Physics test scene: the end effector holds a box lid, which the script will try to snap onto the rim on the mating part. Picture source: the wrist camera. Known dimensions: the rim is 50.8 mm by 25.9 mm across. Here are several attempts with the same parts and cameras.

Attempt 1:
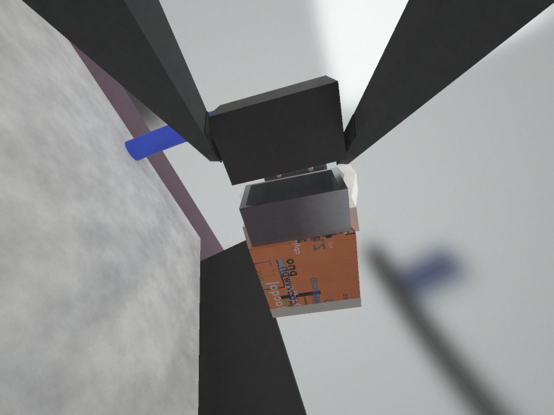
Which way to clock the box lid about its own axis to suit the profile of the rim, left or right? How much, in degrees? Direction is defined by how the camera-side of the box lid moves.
0°

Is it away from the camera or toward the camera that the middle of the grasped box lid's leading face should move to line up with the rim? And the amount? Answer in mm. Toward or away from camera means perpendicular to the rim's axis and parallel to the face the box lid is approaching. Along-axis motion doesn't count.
9.0 mm toward

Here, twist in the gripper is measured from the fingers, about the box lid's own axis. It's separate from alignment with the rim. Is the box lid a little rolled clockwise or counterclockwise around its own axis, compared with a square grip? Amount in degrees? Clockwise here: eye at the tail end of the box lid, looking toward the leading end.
0°
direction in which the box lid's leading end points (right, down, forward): [0.25, 0.82, 0.52]
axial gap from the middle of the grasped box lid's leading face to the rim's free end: 10.5 mm

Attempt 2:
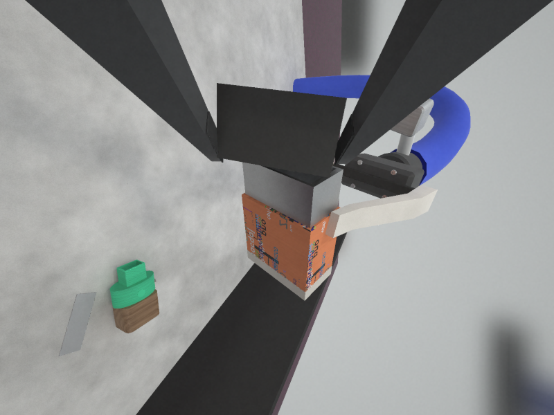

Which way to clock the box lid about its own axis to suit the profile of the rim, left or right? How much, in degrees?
28° left

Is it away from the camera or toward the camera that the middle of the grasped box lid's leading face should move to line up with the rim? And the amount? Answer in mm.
6.8 mm away

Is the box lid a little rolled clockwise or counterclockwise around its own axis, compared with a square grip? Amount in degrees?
14° clockwise
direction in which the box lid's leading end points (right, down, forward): [-0.11, 0.90, 0.43]
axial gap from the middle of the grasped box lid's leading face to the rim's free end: 4.5 mm

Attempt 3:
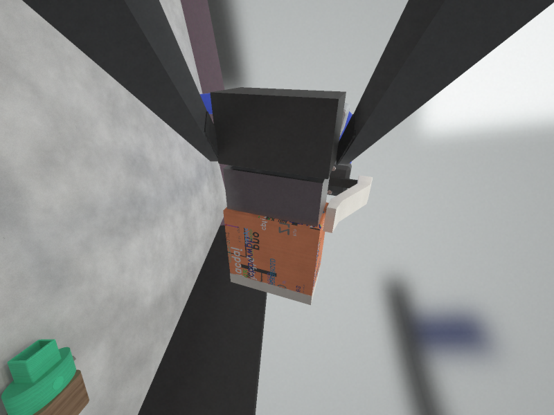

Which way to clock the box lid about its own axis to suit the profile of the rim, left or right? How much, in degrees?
0°

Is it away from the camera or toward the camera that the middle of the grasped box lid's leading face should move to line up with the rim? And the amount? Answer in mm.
0.3 mm away

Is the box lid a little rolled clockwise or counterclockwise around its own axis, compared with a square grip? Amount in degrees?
18° clockwise
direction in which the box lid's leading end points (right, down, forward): [-0.01, 0.86, 0.51]
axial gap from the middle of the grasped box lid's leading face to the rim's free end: 3.0 mm

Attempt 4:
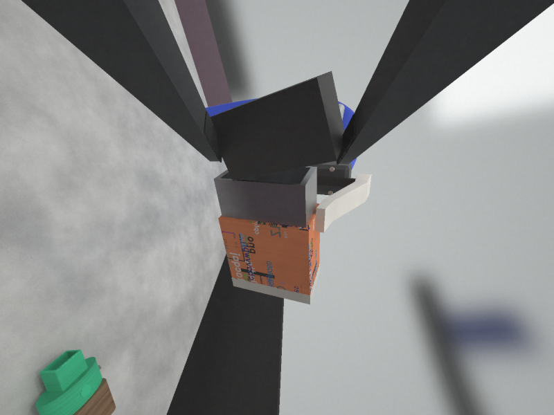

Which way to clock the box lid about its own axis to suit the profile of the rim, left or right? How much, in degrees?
1° right

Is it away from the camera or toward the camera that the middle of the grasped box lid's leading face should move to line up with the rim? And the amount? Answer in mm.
5.3 mm away

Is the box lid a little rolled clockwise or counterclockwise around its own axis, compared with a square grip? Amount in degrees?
21° clockwise
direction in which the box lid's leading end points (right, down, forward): [0.32, 0.85, 0.42]
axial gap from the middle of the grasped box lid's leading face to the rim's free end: 7.5 mm

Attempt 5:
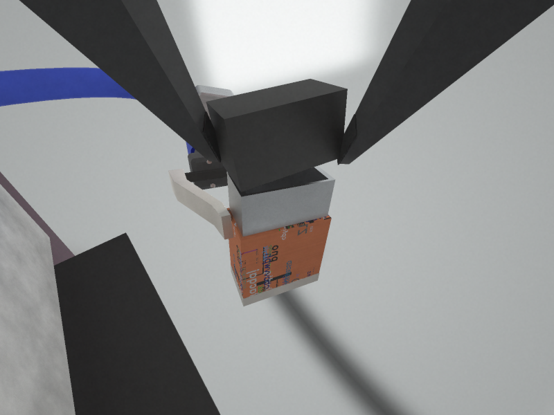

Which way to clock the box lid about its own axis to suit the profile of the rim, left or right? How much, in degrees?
2° left

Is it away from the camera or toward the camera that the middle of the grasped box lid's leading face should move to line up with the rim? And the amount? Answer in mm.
2.9 mm toward

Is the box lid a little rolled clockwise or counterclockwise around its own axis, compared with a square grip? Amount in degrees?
27° counterclockwise
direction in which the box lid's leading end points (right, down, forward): [0.10, 0.77, 0.63]
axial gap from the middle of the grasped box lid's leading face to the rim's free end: 6.5 mm

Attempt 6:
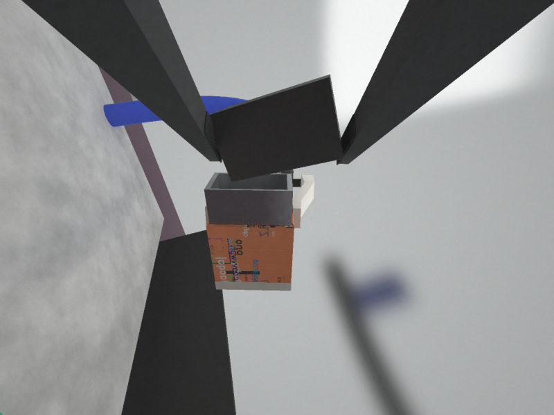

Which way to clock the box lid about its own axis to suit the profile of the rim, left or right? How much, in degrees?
10° right

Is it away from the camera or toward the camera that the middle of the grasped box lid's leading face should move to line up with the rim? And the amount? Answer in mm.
18.0 mm away

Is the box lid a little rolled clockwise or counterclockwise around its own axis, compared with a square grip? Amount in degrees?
11° clockwise
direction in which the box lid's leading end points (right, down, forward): [0.28, 0.85, 0.44]
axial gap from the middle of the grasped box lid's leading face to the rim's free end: 19.3 mm

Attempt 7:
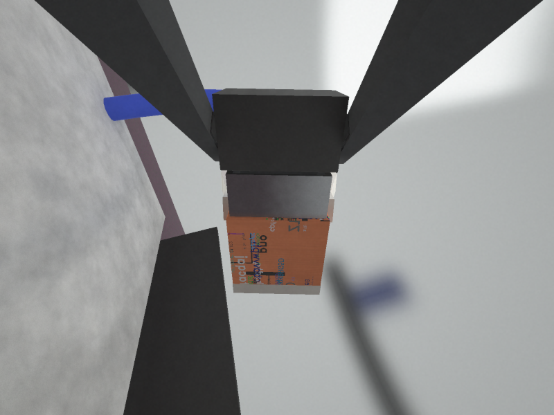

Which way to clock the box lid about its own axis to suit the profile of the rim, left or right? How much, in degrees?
0°

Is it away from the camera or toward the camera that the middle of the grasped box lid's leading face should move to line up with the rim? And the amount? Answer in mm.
0.0 mm

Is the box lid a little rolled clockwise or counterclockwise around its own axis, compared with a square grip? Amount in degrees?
0°
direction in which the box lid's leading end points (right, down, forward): [-0.02, 0.86, 0.51]
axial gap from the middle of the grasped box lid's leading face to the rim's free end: 2.5 mm
